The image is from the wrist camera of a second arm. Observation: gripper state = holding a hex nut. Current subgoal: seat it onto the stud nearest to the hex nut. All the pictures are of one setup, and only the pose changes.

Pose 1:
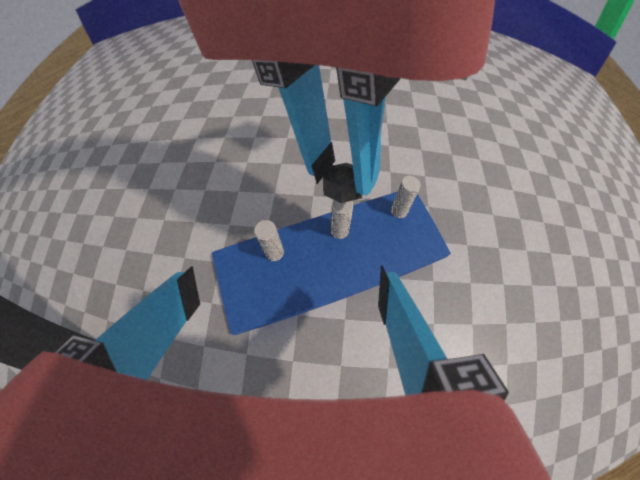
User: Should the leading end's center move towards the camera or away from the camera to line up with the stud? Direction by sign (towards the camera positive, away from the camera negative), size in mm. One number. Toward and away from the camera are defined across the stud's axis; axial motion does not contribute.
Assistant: 0
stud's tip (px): (342, 204)
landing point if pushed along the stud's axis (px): (342, 204)
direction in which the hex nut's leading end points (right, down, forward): [0.05, 0.71, 0.71]

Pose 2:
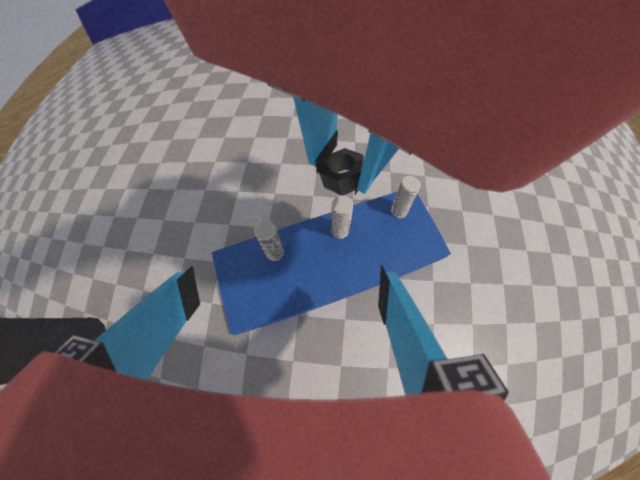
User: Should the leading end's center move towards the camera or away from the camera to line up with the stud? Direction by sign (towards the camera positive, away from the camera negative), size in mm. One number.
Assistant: 0
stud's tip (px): (342, 204)
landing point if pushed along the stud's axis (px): (342, 203)
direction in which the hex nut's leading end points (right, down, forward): [0.24, 0.53, 0.81]

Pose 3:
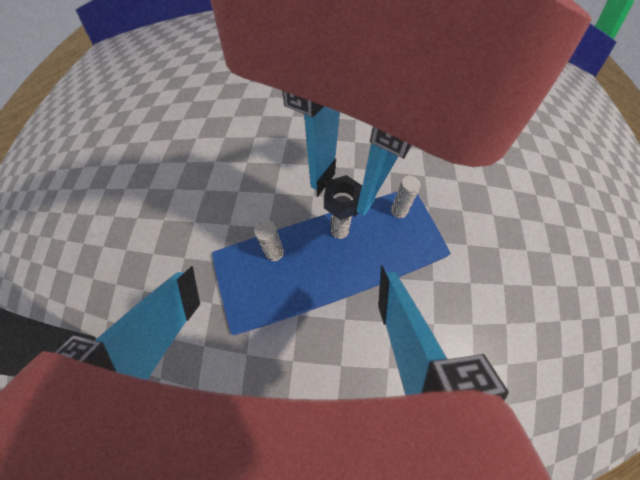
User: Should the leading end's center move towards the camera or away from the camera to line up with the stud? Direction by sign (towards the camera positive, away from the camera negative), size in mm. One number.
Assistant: 0
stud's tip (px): (342, 204)
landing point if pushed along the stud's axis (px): (342, 204)
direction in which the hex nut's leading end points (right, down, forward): [0.01, 0.41, 0.91]

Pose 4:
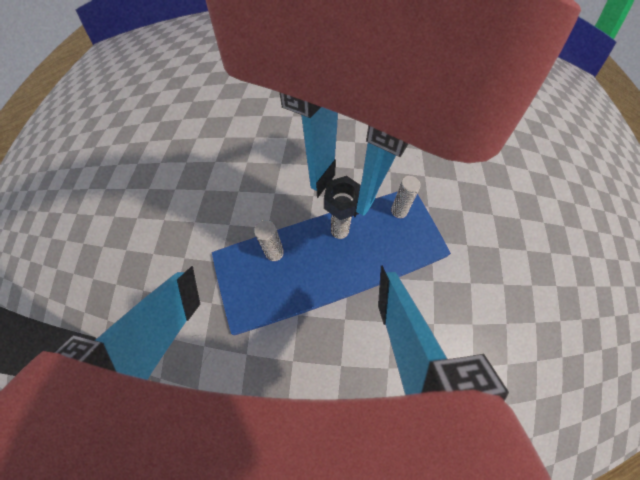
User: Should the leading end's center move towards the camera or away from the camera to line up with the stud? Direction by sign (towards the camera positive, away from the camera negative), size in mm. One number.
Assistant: 0
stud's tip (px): (342, 204)
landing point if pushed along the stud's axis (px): (342, 204)
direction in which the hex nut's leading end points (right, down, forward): [0.01, 0.41, 0.91]

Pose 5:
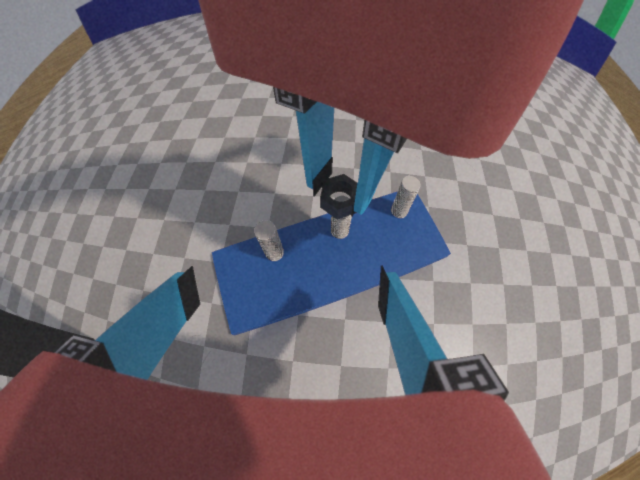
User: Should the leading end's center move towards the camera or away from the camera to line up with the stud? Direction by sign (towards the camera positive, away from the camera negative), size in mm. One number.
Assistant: -2
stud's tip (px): (342, 204)
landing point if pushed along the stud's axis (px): (339, 206)
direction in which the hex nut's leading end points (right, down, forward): [0.01, 0.41, 0.91]

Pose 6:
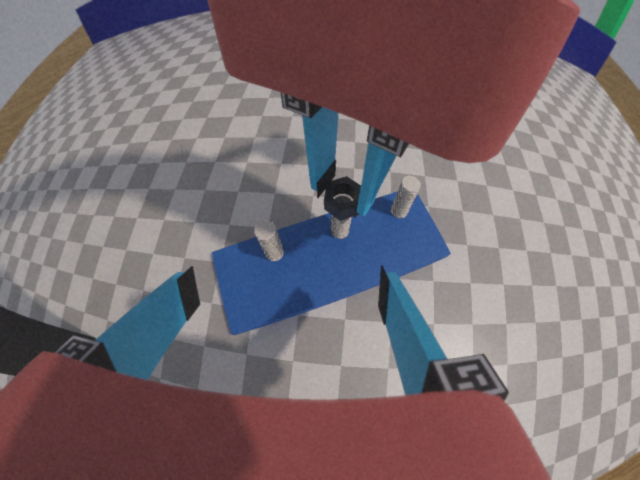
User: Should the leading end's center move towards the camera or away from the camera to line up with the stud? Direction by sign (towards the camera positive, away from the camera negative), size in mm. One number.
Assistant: 0
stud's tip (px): (342, 204)
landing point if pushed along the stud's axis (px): (342, 204)
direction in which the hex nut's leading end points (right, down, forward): [0.02, 0.41, 0.91]

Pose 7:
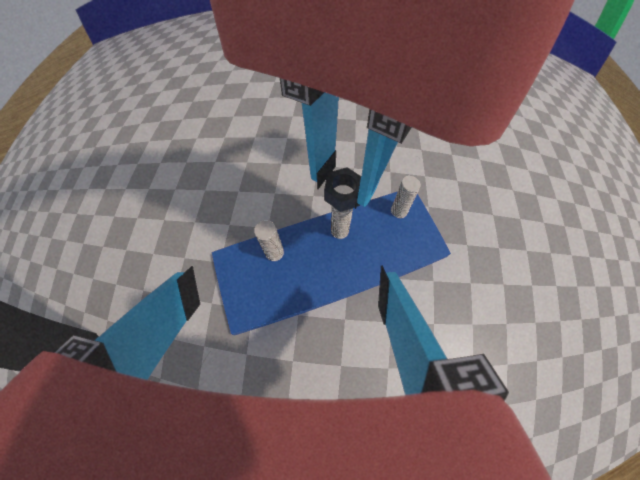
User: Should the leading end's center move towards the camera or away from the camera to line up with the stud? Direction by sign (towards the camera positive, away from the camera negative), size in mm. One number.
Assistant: 4
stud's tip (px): (342, 204)
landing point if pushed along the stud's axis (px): (342, 199)
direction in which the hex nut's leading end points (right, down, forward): [0.01, 0.41, 0.91]

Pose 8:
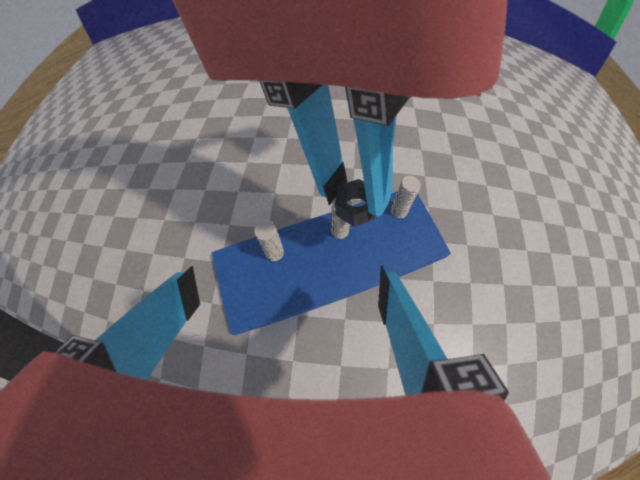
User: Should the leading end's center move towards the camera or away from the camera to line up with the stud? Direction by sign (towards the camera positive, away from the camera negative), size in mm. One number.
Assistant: -10
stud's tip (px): (342, 204)
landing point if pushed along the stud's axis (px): (354, 218)
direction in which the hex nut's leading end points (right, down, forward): [0.11, 0.50, 0.86]
